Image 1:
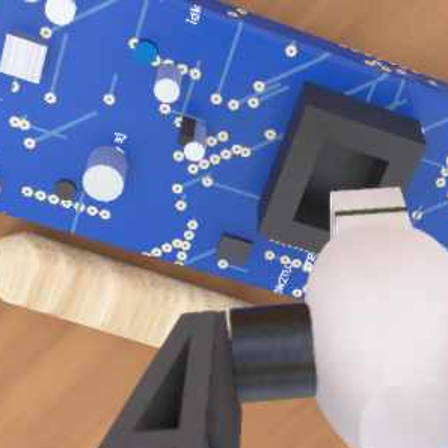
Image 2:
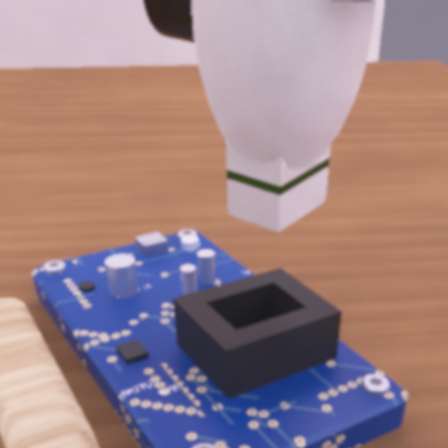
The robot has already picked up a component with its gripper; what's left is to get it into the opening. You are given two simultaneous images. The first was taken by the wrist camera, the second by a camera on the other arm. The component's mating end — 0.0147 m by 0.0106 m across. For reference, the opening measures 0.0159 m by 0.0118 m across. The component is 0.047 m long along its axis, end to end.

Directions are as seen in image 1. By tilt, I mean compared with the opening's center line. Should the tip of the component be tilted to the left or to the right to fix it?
The tip should be tilted to the right.
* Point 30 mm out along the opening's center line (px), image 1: (353, 282)
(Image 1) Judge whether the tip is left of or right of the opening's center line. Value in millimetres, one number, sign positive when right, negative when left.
3.0
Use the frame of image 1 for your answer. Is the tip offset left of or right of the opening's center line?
Right
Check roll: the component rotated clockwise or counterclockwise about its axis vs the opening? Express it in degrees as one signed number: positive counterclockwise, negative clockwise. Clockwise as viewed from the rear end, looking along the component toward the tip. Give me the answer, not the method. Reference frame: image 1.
22
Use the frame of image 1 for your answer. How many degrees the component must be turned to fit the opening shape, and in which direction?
22° clockwise
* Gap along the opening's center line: 18.8 mm
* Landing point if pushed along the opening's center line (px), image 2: (275, 302)
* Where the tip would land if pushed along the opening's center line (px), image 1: (355, 175)
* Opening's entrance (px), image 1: (340, 191)
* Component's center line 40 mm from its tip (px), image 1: (404, 391)
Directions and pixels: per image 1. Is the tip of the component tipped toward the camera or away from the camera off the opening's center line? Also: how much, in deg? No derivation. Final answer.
Toward, 3°
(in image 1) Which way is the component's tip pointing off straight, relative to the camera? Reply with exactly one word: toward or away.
toward
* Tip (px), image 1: (364, 228)
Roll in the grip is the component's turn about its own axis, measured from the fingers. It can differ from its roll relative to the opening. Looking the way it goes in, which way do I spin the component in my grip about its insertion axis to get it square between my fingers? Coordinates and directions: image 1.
Counterclockwise
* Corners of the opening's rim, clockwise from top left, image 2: (205, 302), (273, 282), (306, 307), (236, 330)
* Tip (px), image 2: (277, 208)
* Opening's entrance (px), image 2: (256, 304)
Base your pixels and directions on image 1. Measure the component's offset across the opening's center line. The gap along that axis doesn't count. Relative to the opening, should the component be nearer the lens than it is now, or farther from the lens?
Farther
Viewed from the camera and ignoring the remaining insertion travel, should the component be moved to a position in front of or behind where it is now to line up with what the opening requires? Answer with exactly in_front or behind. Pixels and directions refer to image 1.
behind
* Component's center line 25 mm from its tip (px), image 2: (283, 47)
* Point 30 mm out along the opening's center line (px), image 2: (256, 142)
